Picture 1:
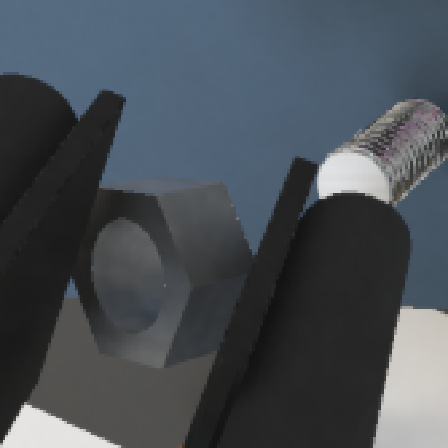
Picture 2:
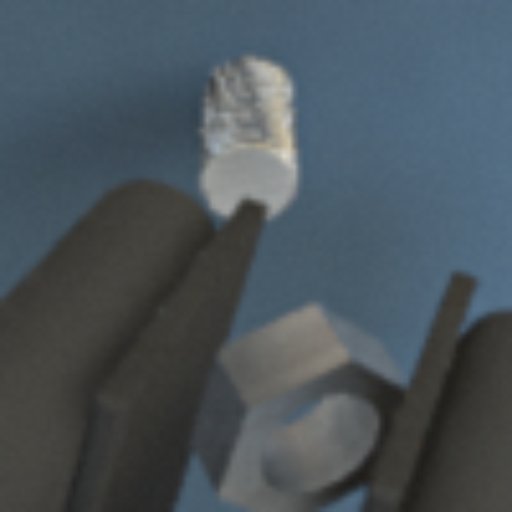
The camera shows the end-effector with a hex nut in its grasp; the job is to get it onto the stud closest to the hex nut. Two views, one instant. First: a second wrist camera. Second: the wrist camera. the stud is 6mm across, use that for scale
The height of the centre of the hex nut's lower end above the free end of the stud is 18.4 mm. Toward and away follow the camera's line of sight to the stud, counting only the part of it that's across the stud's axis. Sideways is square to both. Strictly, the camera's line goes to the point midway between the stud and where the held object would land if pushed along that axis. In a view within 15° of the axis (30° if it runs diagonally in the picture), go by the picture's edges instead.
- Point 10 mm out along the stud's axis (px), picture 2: (250, 269)
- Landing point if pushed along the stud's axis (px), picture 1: (334, 157)

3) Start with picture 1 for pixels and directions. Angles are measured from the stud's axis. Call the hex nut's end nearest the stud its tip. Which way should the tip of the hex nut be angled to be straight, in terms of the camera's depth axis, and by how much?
Away from the camera, 10°

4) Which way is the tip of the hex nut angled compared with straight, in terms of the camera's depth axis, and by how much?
Toward the camera, 10°
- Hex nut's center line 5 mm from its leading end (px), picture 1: (128, 275)
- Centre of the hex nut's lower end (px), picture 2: (283, 383)
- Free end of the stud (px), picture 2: (249, 184)
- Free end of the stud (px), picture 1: (352, 188)
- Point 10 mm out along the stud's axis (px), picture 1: (287, 241)

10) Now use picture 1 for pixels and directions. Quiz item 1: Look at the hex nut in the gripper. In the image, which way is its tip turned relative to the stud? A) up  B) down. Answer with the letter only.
B

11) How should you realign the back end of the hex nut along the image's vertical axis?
Tilt it down
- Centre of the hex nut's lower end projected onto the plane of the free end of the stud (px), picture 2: (276, 210)
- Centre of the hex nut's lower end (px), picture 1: (198, 258)

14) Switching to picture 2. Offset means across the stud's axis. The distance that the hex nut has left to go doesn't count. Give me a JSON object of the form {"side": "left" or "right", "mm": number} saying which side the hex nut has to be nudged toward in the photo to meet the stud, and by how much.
{"side": "left", "mm": 1.6}

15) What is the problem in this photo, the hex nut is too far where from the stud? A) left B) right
B
